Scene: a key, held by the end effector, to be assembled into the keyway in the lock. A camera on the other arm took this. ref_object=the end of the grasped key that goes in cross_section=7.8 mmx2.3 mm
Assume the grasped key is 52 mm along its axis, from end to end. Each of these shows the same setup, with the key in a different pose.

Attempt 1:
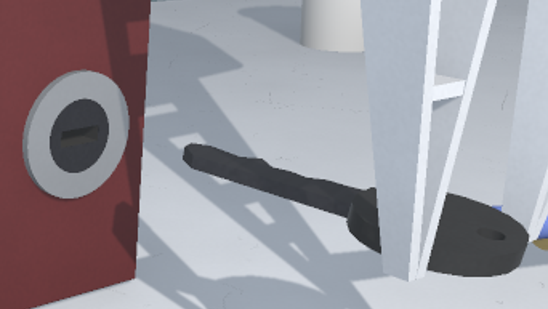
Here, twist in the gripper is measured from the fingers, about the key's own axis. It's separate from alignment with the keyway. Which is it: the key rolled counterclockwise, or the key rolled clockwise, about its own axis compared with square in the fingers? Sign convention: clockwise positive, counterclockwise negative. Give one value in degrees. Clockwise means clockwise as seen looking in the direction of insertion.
1

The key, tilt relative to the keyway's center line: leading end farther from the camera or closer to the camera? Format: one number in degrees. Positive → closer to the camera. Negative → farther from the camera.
20

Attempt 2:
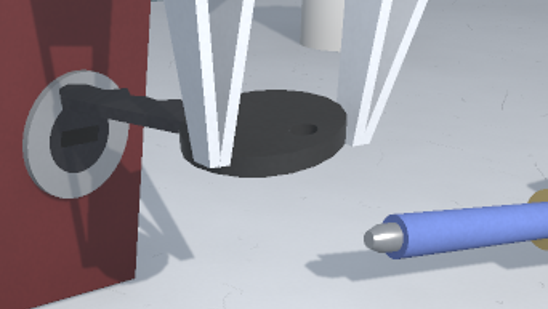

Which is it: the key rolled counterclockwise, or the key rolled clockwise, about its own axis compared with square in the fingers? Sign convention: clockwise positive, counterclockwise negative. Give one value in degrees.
-13

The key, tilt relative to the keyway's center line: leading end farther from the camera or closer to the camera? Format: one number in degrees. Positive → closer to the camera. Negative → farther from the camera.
9

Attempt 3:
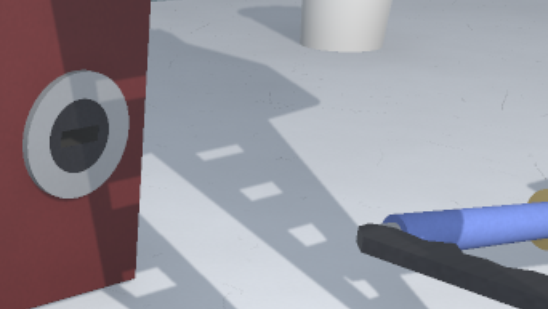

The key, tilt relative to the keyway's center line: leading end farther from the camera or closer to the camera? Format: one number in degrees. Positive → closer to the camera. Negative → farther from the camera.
0

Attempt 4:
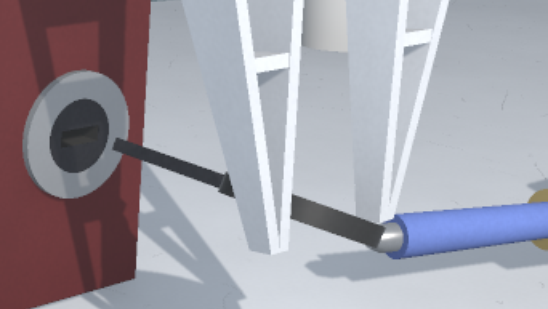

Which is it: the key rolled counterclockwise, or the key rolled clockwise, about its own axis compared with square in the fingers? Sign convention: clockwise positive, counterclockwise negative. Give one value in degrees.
23

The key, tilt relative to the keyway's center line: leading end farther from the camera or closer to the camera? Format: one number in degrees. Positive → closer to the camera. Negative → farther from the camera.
2

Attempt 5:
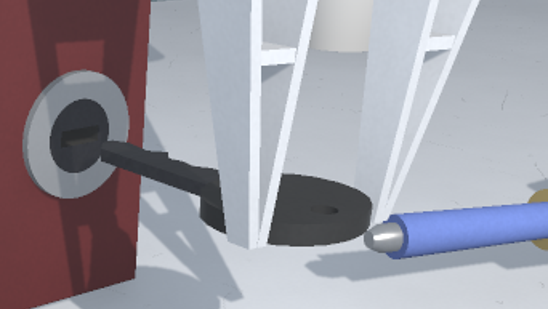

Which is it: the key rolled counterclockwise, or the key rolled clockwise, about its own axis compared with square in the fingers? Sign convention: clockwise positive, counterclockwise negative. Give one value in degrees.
-3

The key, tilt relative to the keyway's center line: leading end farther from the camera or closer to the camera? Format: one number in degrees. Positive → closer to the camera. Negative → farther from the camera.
0
